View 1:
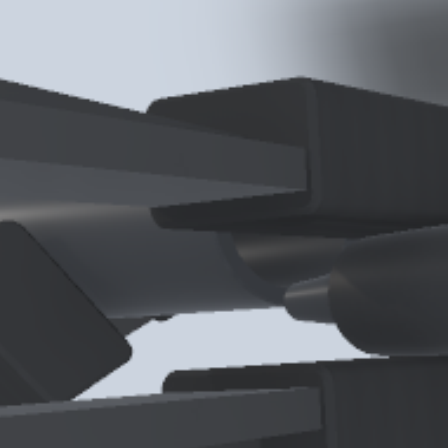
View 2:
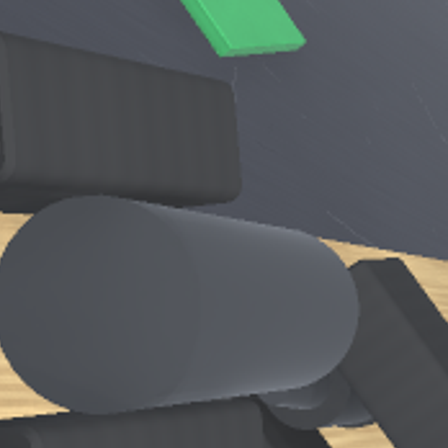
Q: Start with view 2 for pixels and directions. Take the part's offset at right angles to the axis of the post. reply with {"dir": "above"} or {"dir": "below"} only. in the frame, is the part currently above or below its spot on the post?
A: {"dir": "above"}

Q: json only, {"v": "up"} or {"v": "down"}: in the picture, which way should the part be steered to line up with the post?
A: {"v": "down"}

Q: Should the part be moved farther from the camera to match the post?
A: Yes
